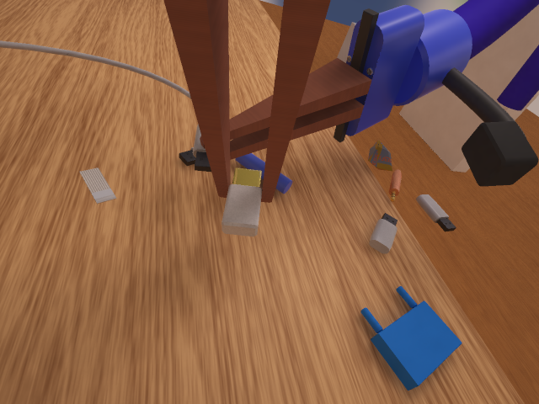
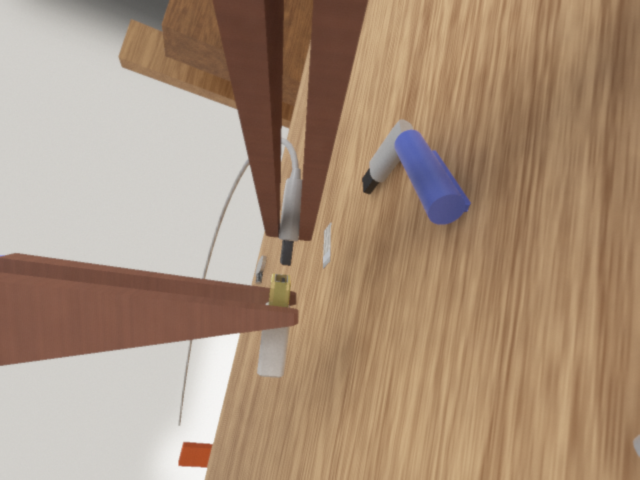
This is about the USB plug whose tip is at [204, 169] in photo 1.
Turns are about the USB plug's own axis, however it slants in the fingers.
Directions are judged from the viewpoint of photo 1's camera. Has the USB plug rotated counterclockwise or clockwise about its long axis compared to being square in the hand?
clockwise
